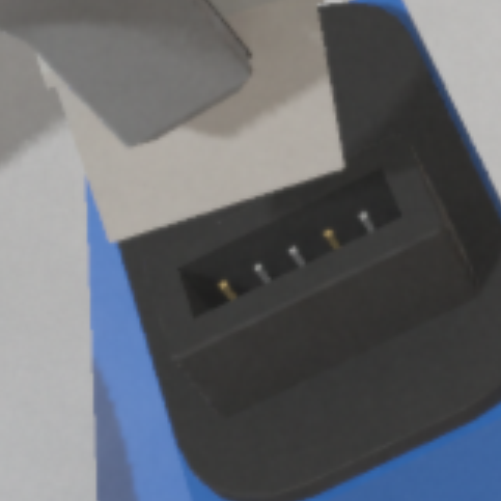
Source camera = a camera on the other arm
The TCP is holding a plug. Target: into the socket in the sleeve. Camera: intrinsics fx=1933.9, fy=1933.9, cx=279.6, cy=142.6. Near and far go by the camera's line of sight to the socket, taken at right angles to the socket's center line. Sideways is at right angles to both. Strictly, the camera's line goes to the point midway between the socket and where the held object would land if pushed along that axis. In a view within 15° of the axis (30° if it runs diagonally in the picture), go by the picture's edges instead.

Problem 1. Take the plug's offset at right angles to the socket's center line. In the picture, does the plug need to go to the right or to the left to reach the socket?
It needs to go to the right.
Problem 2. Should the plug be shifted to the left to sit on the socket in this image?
No
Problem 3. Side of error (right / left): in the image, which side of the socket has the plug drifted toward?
Left
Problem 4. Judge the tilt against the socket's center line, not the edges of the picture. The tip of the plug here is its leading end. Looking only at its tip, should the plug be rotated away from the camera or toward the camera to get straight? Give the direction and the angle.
Toward the camera, 7°
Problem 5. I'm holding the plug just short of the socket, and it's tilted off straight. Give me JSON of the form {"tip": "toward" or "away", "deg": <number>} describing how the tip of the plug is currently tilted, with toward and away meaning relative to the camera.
{"tip": "away", "deg": 7}
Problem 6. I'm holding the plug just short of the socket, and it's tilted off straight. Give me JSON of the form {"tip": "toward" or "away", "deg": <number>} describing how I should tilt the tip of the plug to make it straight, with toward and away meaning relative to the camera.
{"tip": "toward", "deg": 7}
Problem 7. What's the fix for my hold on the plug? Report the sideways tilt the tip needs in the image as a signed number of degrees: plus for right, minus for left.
12°
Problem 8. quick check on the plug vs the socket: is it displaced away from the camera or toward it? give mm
toward the camera, 4 mm
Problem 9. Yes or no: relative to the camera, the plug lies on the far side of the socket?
No
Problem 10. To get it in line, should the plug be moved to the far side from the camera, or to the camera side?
To the far side from the camera, 4 mm.
